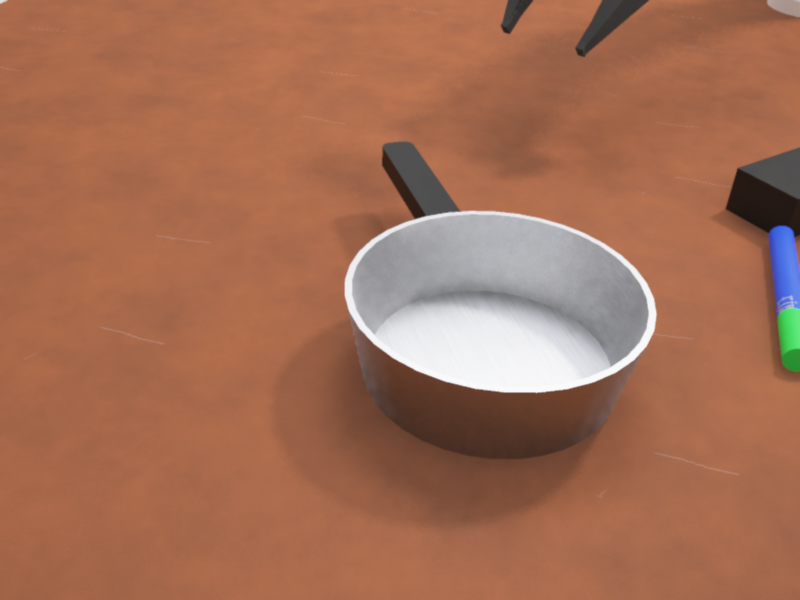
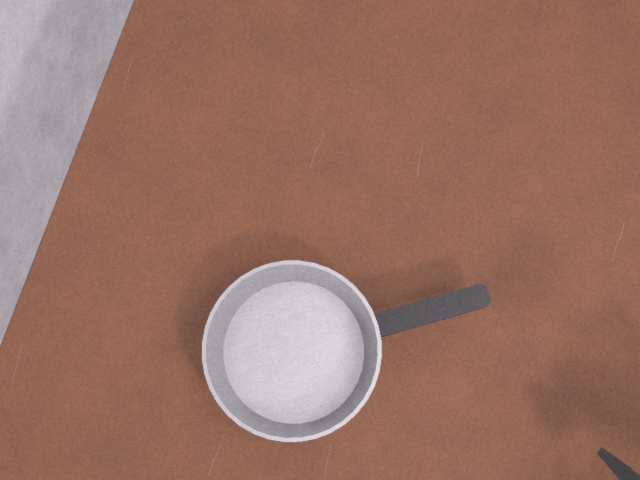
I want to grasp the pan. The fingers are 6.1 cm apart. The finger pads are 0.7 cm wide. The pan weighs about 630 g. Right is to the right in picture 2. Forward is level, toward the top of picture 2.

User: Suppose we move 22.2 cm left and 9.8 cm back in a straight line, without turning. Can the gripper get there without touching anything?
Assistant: Yes
